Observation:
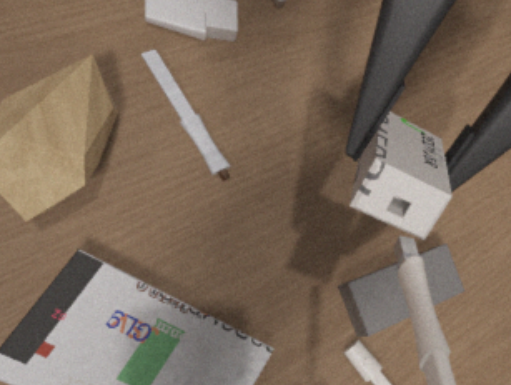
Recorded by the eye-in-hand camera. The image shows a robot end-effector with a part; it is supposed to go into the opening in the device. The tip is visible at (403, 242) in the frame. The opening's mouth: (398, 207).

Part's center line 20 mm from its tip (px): (417, 293)
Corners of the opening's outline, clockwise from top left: (394, 195), (411, 203), (402, 218), (385, 210)
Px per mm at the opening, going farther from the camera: 3.2
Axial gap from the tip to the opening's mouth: 1.3 mm
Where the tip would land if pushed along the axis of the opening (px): (403, 240)

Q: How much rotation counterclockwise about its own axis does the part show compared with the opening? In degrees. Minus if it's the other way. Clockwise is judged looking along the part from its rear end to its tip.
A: 6

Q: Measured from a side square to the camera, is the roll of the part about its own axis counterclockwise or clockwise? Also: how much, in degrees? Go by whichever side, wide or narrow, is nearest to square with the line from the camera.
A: 34° clockwise

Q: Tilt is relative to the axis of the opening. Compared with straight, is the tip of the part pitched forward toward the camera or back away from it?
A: The tip is pitched forward toward the camera.

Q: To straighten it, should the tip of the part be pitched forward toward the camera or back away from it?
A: The tip should be pitched back away from the camera.

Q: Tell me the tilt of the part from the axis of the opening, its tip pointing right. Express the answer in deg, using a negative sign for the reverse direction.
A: -10

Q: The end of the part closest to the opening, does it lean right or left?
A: It leans left.

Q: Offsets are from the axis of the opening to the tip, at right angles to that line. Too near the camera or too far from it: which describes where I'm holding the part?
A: Too far from it.

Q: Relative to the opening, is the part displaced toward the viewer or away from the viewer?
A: Away from the viewer
